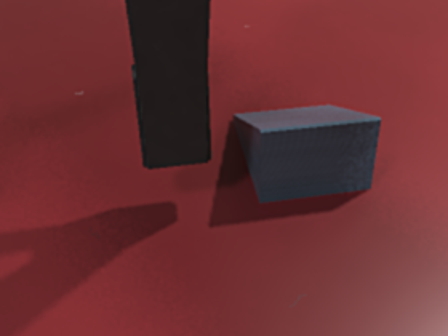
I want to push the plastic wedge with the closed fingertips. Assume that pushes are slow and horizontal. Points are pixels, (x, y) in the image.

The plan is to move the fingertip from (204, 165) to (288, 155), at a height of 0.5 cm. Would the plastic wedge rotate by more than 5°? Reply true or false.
false
